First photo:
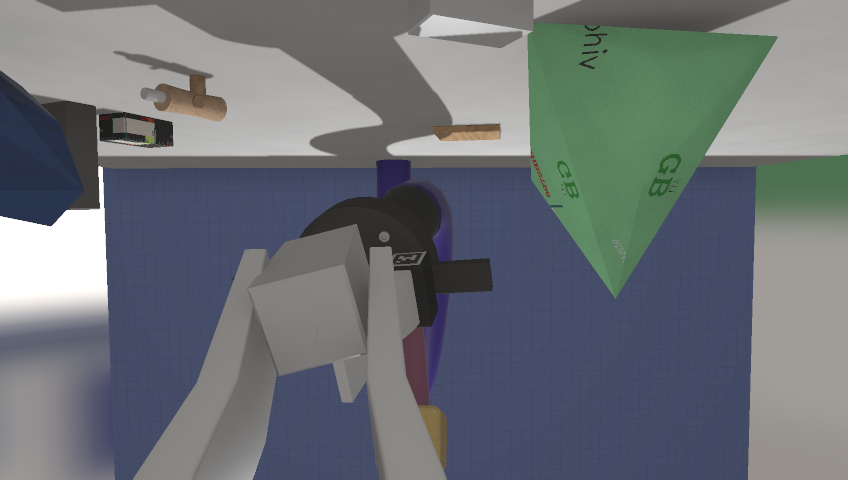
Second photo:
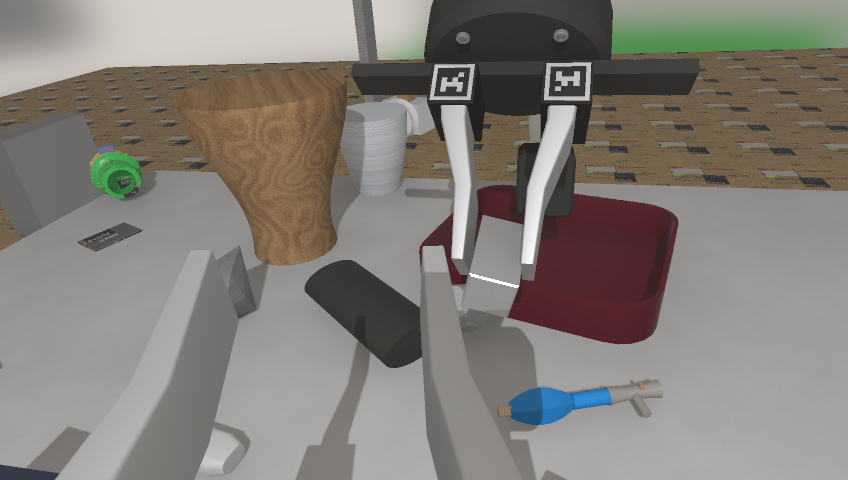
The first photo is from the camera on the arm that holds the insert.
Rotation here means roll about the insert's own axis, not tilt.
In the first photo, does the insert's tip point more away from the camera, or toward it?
away
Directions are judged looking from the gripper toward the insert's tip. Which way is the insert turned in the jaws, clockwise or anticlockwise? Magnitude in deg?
14° anticlockwise
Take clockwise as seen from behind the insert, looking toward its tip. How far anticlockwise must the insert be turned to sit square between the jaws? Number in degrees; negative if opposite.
-14
